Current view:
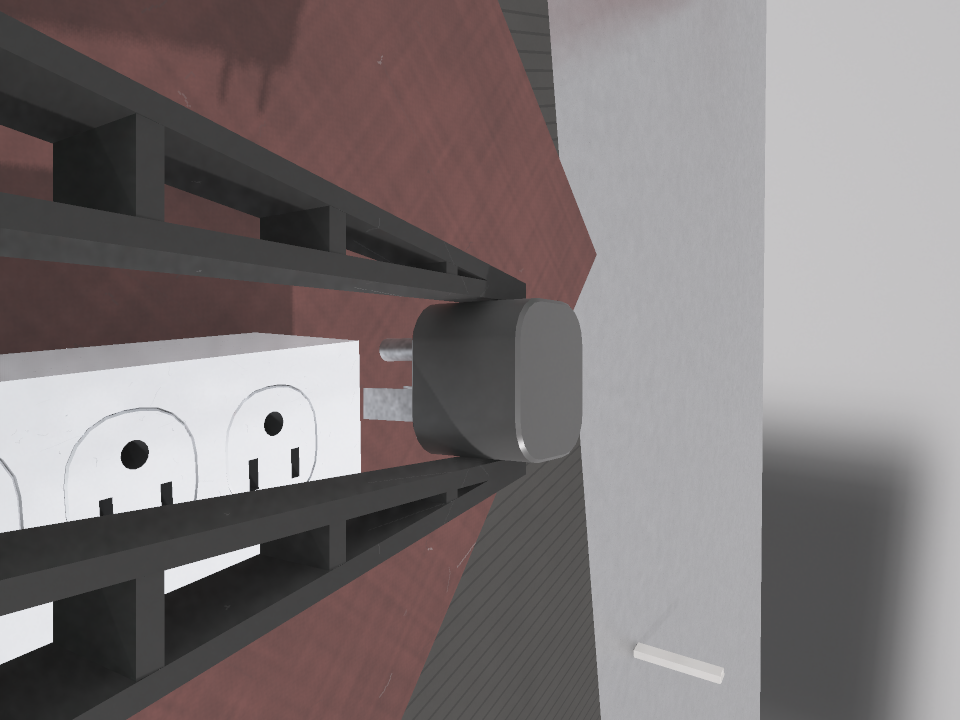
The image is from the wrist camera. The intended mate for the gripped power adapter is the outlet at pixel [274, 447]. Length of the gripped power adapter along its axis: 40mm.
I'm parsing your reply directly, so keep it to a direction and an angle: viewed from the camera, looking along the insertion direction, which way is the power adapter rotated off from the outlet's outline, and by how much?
clockwise 6°

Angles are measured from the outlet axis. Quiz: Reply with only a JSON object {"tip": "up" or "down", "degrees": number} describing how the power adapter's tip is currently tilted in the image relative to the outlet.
{"tip": "down", "degrees": 4}

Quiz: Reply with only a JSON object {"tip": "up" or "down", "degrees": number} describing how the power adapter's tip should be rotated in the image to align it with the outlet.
{"tip": "up", "degrees": 4}

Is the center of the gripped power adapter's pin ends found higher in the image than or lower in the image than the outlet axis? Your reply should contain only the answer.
higher

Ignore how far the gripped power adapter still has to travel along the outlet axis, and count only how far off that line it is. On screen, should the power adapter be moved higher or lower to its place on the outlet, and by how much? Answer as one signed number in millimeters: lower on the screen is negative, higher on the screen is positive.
-19.4 mm

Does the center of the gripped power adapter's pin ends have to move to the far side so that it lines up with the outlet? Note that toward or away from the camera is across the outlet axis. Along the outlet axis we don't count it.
yes

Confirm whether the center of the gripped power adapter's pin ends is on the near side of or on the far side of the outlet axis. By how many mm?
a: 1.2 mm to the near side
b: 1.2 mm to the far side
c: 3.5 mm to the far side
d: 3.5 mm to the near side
d

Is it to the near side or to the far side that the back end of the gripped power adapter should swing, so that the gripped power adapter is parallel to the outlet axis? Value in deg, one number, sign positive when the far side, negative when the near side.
2

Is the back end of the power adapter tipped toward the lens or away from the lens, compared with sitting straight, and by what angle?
Toward the lens, 2°

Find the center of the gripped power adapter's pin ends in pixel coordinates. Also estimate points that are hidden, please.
(385, 377)

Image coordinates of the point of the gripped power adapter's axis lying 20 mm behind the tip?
(462, 378)

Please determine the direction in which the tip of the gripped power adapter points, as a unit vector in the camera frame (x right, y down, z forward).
[-0.83, 0.00, 0.56]

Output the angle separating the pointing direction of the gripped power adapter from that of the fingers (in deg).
91

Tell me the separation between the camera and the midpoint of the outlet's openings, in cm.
17.9 cm

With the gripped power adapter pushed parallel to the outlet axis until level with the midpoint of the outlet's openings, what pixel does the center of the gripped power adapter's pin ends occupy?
(278, 365)

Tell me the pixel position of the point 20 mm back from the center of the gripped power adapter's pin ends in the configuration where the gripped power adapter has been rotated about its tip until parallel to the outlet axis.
(462, 386)
